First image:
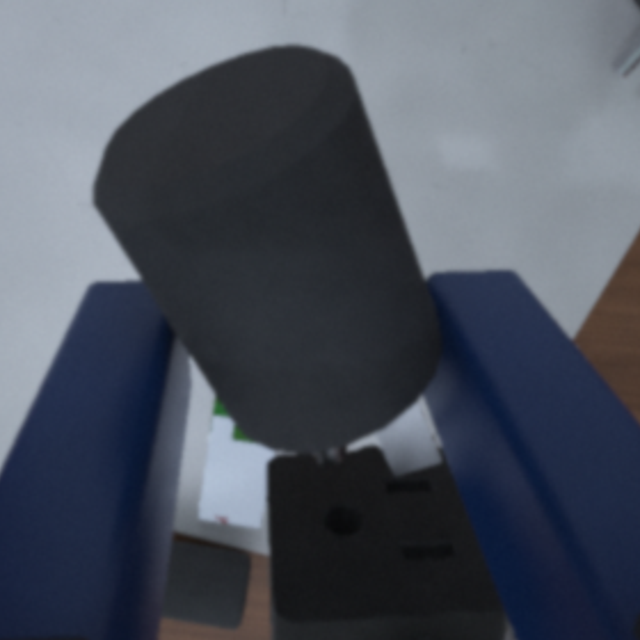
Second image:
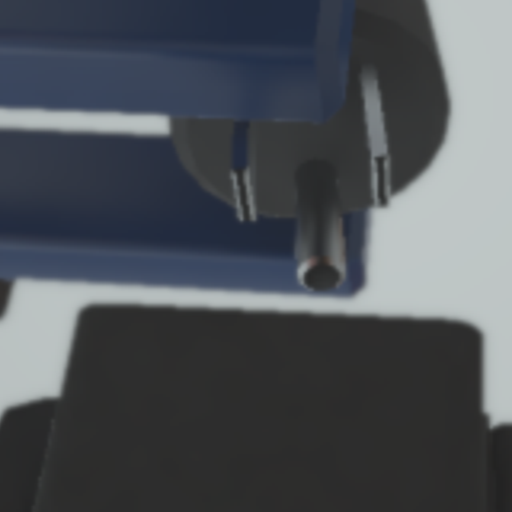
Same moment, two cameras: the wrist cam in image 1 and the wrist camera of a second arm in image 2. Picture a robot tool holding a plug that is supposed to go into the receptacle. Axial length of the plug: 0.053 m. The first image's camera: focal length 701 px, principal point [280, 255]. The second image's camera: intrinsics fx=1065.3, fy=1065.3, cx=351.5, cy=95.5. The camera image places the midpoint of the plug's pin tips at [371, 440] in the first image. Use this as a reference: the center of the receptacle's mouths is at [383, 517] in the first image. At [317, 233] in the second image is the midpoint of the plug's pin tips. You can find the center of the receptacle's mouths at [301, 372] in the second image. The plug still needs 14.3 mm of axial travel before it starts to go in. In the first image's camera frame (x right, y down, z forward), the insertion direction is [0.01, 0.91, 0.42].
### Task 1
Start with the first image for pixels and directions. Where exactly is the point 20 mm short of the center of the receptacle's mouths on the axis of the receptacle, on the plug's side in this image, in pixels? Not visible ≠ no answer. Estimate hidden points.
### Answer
[391, 406]
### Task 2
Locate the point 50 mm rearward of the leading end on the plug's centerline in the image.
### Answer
[222, 131]
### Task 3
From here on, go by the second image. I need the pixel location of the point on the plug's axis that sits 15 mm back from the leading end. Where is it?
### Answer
[311, 137]
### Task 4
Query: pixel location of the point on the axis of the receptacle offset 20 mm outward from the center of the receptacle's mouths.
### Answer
[320, 167]
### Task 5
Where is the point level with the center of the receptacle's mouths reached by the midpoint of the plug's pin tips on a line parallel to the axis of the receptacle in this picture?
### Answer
[302, 381]
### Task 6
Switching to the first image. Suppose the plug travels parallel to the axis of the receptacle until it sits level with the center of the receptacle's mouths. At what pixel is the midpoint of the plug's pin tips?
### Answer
[367, 518]
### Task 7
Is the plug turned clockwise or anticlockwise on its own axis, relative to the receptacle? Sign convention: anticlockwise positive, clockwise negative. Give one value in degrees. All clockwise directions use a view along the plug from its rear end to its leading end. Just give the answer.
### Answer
-1
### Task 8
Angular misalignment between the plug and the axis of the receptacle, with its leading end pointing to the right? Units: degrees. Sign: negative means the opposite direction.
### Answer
19
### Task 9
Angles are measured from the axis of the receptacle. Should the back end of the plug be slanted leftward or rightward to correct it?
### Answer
It should be slanted rightward.
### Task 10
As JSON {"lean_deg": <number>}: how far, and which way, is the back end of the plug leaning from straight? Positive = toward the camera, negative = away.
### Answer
{"lean_deg": 14}
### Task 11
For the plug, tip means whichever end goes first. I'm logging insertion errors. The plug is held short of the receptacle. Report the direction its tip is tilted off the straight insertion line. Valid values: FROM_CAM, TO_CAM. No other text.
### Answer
FROM_CAM
